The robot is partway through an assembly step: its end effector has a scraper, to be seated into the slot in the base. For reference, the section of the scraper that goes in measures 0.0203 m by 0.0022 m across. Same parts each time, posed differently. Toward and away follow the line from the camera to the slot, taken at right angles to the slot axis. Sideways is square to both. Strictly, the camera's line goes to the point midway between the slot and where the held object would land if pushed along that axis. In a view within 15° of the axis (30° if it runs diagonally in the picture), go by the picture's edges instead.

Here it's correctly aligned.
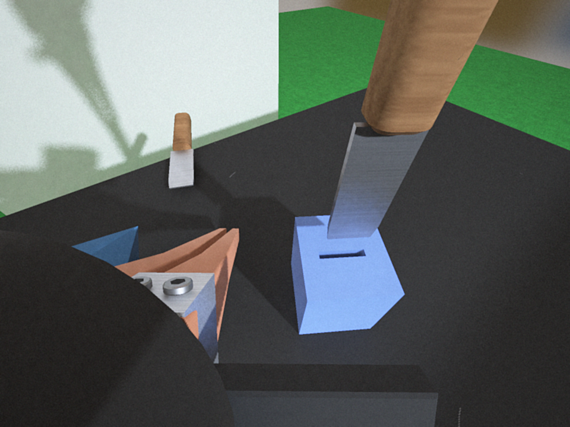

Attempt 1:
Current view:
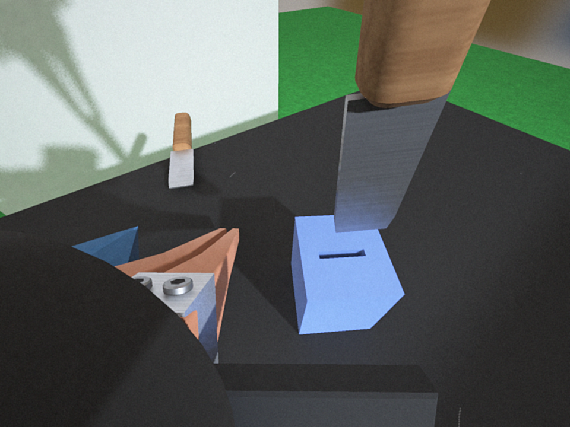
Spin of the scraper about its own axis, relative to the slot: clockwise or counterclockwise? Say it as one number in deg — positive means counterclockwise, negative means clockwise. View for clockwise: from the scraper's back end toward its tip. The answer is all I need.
-2

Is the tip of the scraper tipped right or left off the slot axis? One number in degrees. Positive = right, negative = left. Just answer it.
5

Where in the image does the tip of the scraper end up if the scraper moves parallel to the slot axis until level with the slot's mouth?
[345, 264]

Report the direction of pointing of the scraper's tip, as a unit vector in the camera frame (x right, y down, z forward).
[0.11, 0.58, 0.81]

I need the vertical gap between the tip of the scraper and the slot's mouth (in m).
0.026 m
